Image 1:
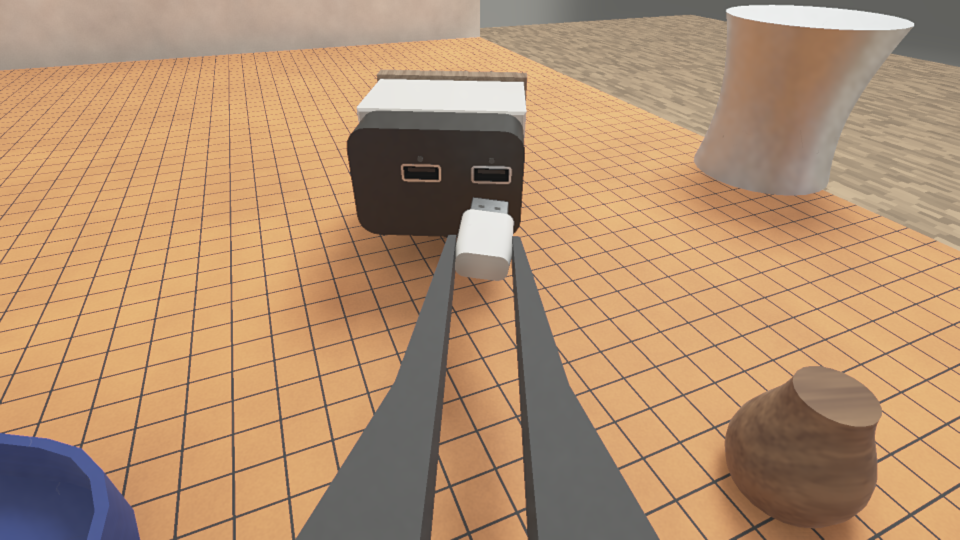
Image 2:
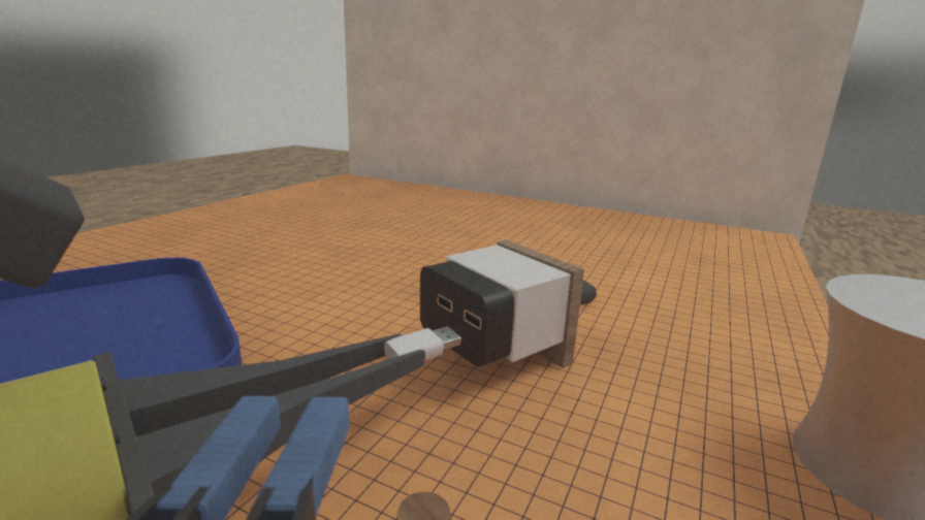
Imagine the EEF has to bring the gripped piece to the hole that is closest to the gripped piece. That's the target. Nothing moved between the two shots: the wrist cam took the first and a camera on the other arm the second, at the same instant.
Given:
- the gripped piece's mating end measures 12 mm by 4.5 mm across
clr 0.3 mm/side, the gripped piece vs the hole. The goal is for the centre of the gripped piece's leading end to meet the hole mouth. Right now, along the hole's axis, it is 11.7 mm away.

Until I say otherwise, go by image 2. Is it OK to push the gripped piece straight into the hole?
No. Turn the gripped piece 5.5 degrees counterclockwise, as seen from its back end. Shift the gripped piece 4.8 mm up in the image and 3.3 mm closer to the camera. Then slide it straight in.
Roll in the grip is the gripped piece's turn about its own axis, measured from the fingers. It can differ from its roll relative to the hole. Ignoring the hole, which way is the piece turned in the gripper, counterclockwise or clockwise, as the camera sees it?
It's turned clockwise in the gripper.
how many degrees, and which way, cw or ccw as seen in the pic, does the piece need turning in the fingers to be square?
5.5° ccw
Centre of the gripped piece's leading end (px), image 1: (489, 205)
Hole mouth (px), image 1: (491, 175)
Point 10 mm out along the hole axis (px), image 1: (490, 187)
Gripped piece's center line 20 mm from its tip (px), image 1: (485, 236)
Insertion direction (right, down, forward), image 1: [0.05, -0.58, 0.81]
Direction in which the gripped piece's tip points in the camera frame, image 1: [0.08, -0.58, 0.81]
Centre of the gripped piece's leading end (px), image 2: (454, 335)
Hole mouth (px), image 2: (472, 319)
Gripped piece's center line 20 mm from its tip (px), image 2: (421, 345)
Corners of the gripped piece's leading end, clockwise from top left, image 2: (448, 325), (461, 337), (460, 344), (447, 333)
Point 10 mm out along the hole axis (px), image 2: (457, 324)
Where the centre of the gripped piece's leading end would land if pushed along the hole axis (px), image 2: (471, 329)
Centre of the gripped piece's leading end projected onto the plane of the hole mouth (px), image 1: (490, 190)
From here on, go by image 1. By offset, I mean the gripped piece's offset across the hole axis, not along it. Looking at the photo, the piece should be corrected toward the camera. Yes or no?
Yes
